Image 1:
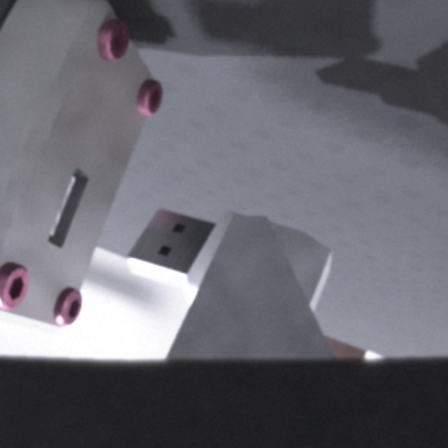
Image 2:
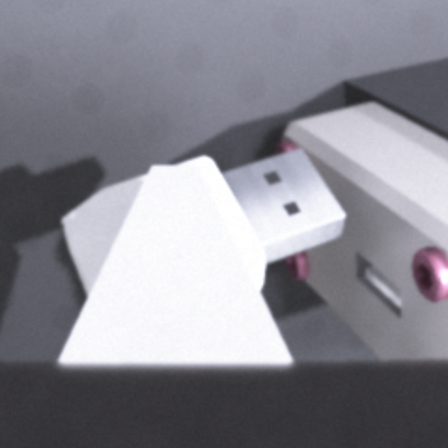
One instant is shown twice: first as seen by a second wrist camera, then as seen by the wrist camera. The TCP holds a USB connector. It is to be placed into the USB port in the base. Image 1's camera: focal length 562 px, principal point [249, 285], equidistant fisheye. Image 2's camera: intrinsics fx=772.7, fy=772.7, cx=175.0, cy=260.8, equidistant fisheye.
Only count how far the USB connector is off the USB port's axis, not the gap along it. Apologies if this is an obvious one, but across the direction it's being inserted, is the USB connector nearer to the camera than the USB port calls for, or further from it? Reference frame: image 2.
nearer
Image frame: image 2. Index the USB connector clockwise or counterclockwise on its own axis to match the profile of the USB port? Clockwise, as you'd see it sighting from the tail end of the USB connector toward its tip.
counterclockwise
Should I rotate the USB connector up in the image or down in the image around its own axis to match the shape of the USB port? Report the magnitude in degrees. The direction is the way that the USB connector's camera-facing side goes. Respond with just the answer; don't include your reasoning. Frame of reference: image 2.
up, 26°
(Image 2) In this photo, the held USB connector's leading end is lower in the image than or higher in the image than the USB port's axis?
higher
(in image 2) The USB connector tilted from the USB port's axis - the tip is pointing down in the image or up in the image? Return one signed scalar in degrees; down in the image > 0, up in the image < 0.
-2
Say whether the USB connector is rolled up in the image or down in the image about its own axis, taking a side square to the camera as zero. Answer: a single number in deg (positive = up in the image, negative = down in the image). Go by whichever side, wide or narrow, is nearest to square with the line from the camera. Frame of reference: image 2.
35
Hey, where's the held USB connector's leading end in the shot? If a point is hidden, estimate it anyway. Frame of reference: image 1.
[145, 239]
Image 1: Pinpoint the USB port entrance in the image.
[68, 208]
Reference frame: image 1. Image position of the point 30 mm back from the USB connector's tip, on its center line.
[309, 288]
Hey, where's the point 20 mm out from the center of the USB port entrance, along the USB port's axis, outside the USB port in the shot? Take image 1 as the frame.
[185, 241]
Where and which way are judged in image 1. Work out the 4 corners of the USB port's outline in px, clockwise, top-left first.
[76, 166], [89, 177], [61, 249], [47, 241]
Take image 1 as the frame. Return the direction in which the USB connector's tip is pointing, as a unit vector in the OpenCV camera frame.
[-0.93, -0.28, 0.24]
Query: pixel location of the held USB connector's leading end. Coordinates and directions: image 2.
[320, 191]
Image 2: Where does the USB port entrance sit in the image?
[377, 284]
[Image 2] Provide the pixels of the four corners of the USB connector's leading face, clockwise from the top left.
[300, 146], [346, 214], [341, 237], [297, 170]
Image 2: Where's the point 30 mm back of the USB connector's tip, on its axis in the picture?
[94, 268]
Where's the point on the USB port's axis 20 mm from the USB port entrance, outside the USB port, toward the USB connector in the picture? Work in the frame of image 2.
[245, 328]
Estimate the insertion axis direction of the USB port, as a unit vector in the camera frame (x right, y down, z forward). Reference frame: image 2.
[0.94, -0.28, 0.20]
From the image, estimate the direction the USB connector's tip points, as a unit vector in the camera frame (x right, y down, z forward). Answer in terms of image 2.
[0.93, -0.32, 0.19]
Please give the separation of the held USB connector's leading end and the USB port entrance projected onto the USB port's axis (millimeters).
7 mm
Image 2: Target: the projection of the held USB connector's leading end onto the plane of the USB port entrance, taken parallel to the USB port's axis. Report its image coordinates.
[370, 177]
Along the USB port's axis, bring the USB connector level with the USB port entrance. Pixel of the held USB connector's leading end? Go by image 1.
[109, 229]
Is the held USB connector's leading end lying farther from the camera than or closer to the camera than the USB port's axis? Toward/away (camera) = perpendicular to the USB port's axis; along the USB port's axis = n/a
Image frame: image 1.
farther
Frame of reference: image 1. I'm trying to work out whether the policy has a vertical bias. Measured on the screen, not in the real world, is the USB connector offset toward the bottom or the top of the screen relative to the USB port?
Bottom
